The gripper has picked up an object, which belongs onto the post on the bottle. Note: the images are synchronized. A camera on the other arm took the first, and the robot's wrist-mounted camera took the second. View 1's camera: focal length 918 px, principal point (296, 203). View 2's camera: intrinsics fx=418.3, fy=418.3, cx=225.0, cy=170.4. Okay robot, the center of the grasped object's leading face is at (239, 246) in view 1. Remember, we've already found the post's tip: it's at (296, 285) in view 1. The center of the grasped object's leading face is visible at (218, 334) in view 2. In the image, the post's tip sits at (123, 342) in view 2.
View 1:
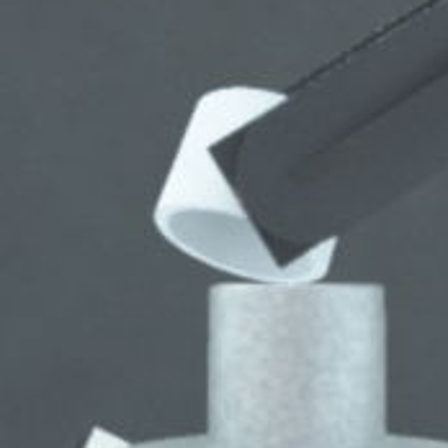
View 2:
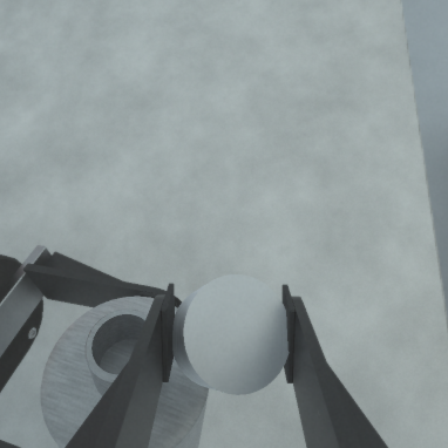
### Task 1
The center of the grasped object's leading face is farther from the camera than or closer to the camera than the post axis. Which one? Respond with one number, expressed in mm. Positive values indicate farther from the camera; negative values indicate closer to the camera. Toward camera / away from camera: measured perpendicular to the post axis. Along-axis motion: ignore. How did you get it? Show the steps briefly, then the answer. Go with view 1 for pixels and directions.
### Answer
View 1: leading end at (239, 246), post at (296, 285)
View 2: leading end at (218, 334), post at (123, 342)
Let g be the gap along the axis, d the offset away from view 1's camera, and s the offset to the right in view 1
s ≈ -8.4 mm
In view 1 it looks 6.5 mm out along the axis: 1.0 g - 0.02 d = 6.5
In view 2 it looks 27.6 mm across the axis (right is positive): 0.81 d - 0.58 s = 27.6
Solving: g = 7.1 mm, d = 28.1 mm
So: 28.1
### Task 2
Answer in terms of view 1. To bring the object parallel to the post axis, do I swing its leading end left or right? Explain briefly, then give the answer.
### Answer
Leading end at (239, 246)
10 mm back along its center line: (257, 193)
If it were straight, that would be at (239, 185)
The difference has a component of 17.7 px right
At about 6.01 px/mm, that's 17.7 / 6.01 = 2.9 mm
Its rear end leans asin(2.9 / 10) = 17° that way, so its leading end points left
So: right
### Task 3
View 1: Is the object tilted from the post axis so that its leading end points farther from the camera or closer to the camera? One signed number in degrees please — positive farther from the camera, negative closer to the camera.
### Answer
-17
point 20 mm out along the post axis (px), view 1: (296, 138)
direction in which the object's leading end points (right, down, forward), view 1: [-0.28, 0.87, -0.40]
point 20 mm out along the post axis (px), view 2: (117, 312)
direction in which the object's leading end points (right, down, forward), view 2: [-0.28, 0.39, 0.88]
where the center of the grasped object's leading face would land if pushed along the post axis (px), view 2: (216, 344)
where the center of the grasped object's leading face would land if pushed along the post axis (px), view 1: (239, 289)
